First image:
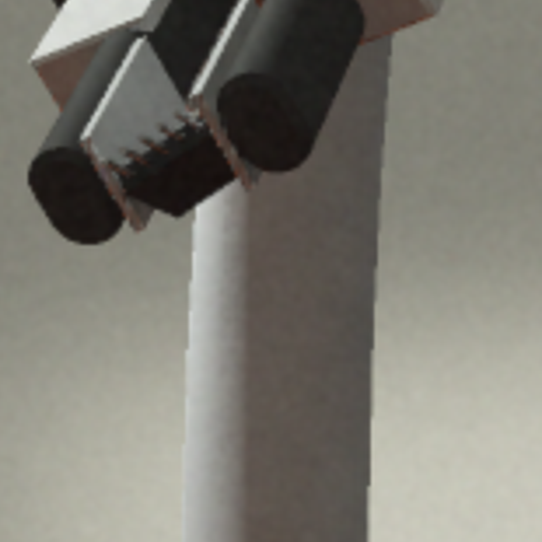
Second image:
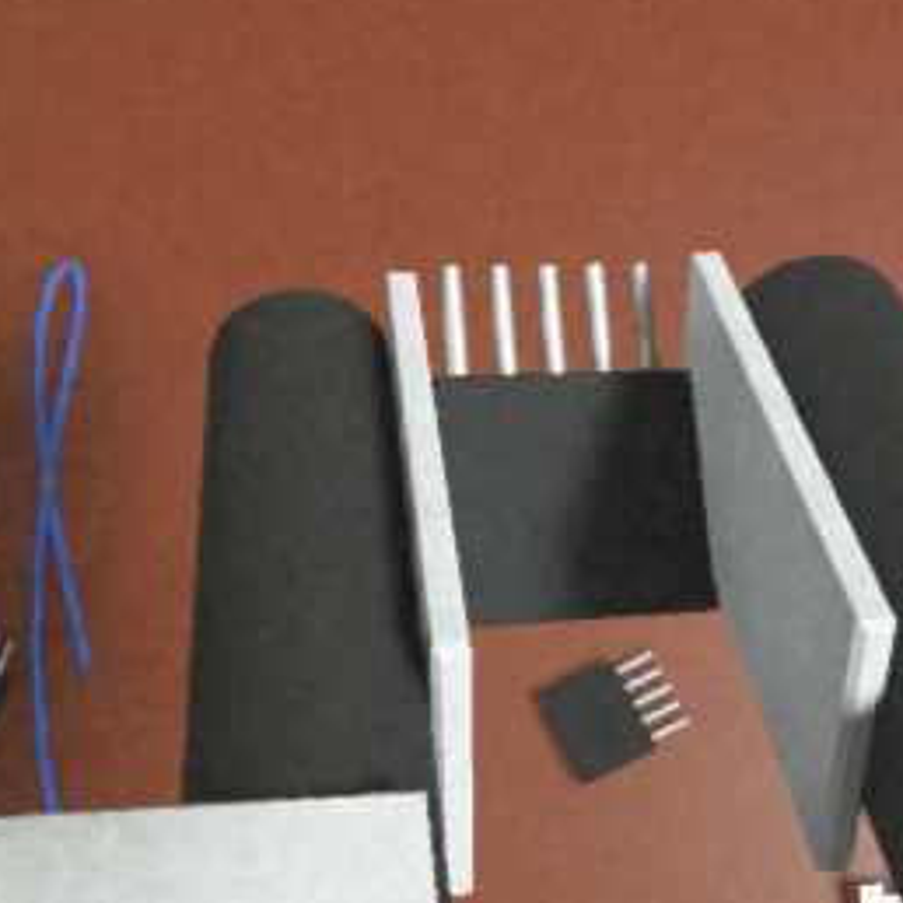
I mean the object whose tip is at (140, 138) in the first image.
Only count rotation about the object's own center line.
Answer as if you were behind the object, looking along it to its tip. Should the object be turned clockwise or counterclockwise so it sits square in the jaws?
counterclockwise
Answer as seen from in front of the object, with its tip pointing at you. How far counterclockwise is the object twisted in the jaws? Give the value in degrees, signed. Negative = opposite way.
14
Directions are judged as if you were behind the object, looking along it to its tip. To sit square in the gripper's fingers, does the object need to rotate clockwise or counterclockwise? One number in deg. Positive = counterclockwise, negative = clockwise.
14
